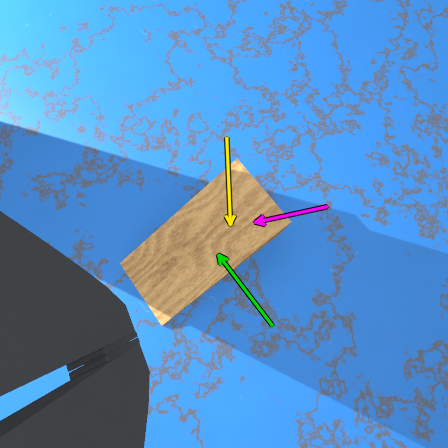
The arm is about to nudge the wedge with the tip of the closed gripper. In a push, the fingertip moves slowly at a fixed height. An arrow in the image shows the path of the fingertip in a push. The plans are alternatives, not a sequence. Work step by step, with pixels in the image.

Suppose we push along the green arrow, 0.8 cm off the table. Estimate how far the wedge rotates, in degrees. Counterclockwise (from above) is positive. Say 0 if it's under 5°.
Center of mass: [216, 233]
Path: [271, 325] to [218, 255]
Looking along the push, its line passes 0.8 cm left of the center of mass.
Pushing on the left turns it clockwise.
Answer: -9

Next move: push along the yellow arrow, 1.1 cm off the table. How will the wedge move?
Center of mass: [216, 233]
Path: [226, 138] to [230, 224]
Looking along the push, its line passes 1.0 cm left of the center of mass.
Pushing on the left turns it clockwise.
Answer: It slides, and turns clockwise by about 35° (seen from above).
